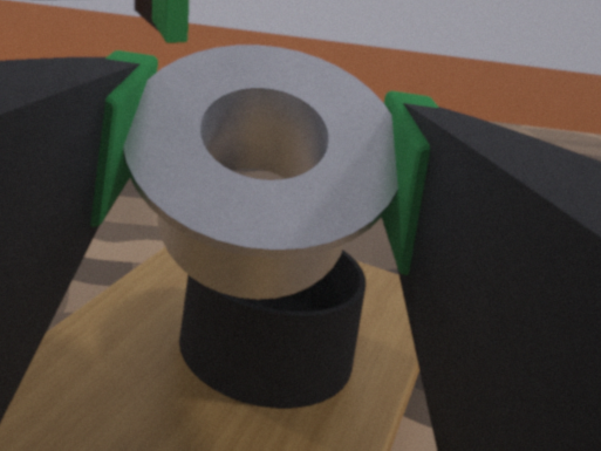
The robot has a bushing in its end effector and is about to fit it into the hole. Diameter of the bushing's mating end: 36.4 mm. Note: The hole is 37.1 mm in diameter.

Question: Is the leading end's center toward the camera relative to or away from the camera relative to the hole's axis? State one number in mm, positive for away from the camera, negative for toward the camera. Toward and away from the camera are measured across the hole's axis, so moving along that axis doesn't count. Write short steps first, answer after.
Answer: Leading end at [252, 213], hole at [278, 264]
Gap along the axis ≈ 20.2 mm
Pushed straight in, it lands at [238, 311]
Its miss has a component of 52.4 px toward the camera
Scale that way ≈ 2.46 px/mm
Offset = 52.4 / 2.46 = 21.3 mm
Answer: -21.3

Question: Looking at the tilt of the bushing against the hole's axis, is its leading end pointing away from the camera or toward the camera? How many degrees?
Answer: away, 26°

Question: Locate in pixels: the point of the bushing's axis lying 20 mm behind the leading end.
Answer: [263, 137]

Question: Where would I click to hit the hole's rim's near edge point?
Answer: [273, 309]

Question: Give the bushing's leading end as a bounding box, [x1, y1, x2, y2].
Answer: [157, 144, 346, 298]
